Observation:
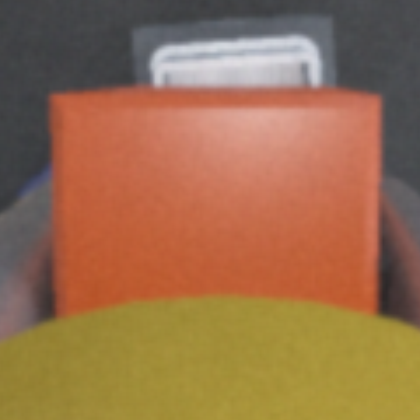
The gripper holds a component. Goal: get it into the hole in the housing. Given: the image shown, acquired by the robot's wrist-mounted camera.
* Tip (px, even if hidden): (233, 178)
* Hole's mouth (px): (240, 139)
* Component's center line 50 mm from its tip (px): (222, 223)
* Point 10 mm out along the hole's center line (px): (241, 145)

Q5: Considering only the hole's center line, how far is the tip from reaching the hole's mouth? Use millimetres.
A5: Unclear when looking along the axis: probably 29 to 51 mm. A look from the side would help.
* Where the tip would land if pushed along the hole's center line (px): (232, 140)
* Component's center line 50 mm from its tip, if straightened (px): (236, 252)

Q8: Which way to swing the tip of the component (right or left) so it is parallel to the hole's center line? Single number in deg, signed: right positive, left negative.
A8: -2

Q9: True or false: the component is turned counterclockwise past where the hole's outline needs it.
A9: False

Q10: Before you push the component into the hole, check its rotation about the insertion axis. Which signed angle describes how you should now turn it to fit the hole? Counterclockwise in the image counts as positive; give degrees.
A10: +4°

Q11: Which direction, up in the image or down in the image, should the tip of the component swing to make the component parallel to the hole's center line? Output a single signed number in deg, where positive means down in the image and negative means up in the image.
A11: -4

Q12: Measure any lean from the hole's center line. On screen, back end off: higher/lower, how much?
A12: Higher, 4°
